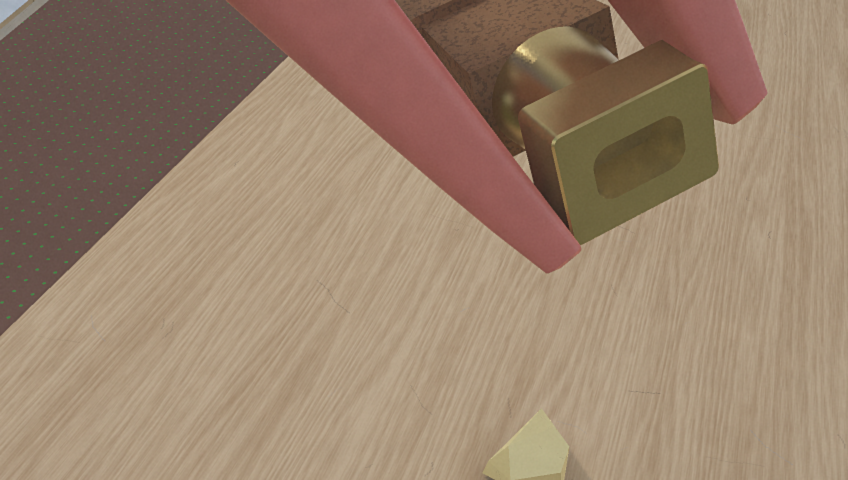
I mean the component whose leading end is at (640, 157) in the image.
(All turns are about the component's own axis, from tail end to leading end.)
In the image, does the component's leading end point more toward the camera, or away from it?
toward
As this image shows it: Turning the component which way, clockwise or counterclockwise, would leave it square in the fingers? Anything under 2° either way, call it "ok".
counterclockwise
